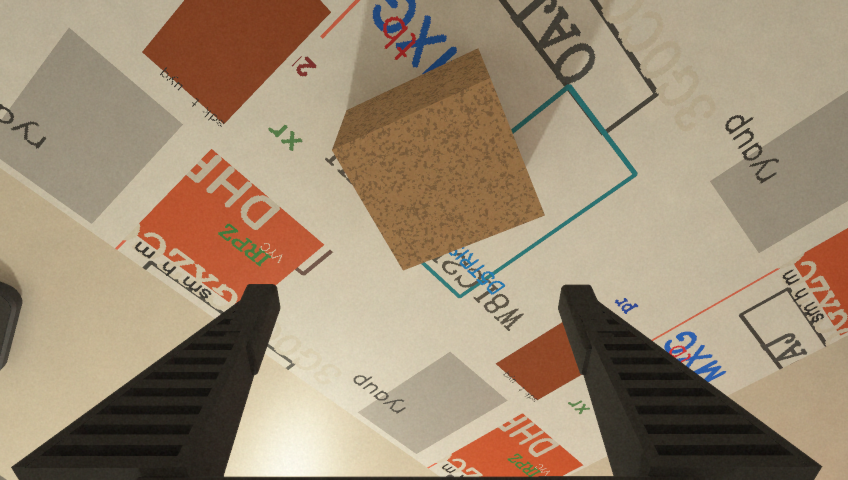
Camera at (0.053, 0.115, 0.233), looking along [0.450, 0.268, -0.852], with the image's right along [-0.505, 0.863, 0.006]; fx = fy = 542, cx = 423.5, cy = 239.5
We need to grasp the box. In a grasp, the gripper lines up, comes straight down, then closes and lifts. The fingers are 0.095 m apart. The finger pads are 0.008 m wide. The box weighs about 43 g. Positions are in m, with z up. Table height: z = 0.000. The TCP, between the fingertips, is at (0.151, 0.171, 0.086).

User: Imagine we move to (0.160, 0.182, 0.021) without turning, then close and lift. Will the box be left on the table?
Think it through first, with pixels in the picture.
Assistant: Open fingertips: (325, 231) and (534, 232)
Their height above the table: 0.021 m
Way in: clear.
The fingers overlap it by 0.025 m from their tips.
They meet a corner or a slope.
That's too steep for friction to hold.
Answer: Yes
